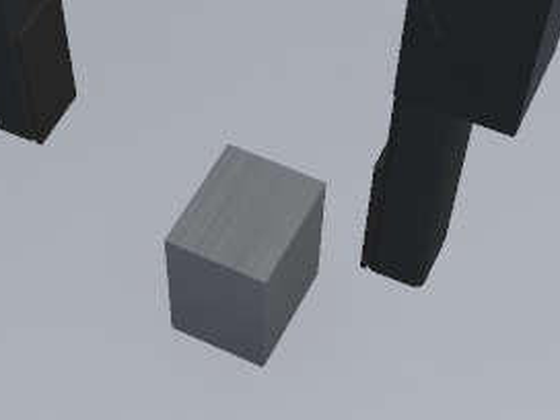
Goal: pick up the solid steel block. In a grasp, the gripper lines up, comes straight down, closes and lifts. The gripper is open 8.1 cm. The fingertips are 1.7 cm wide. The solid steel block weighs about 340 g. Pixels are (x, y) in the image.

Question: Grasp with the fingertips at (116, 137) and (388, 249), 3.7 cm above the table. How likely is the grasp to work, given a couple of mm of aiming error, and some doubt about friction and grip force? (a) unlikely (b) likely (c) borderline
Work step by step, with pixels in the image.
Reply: Way in: clear.
The fingers overlap it by 0.5 cm from their tips.
Width at the pads: 2.8 cm
Once gripped, the pads press on it head-on.
Weight: about 340 g
Center of mass: (246, 258), 1.0 cm horizontally from the middle of where it's gripped
The pads can hold that.
Answer: b
